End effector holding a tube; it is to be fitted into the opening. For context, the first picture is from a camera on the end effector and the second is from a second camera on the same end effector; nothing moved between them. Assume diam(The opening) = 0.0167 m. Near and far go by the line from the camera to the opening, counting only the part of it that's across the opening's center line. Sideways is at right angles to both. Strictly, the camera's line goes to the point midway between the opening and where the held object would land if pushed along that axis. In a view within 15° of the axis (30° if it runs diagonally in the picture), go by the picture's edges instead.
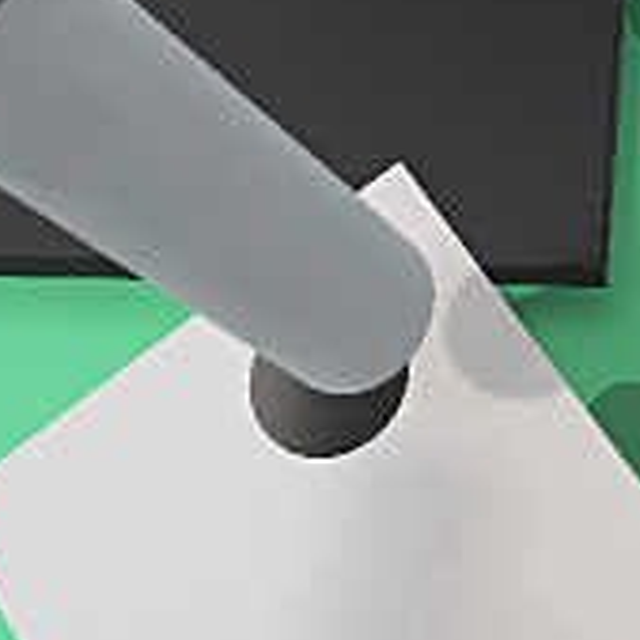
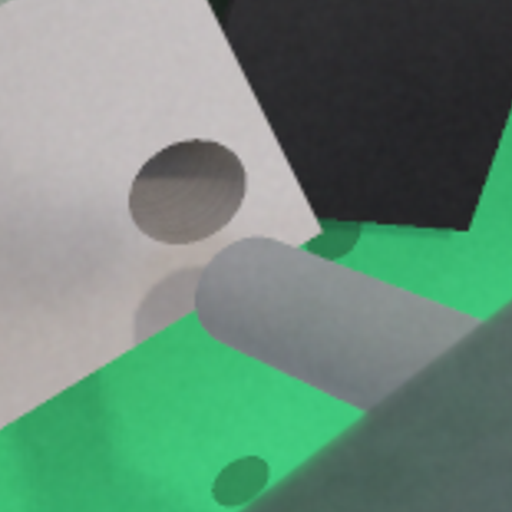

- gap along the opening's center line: 19.2 mm
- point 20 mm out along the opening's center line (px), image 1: (289, 322)
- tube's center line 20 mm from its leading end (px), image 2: (329, 325)
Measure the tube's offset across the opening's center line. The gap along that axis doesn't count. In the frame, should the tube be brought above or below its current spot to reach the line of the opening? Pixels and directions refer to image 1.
Below
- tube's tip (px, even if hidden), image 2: (247, 290)
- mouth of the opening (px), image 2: (189, 192)
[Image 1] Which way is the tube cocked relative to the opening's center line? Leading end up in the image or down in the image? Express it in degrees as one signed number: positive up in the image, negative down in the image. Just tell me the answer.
-1
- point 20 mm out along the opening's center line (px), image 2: (255, 249)
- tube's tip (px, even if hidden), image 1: (360, 312)
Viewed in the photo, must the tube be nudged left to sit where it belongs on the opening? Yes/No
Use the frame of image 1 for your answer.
Yes
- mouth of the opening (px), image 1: (329, 374)
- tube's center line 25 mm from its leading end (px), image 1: (250, 229)
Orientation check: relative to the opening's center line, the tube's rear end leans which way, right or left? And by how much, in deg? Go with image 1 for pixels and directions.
left, 12 deg
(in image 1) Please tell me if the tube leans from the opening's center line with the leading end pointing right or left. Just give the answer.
right
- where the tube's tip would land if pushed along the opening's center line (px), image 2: (185, 233)
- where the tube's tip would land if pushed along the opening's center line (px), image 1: (393, 362)
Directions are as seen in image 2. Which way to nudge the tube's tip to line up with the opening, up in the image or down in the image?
up
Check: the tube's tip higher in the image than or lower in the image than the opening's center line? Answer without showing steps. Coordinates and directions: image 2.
lower
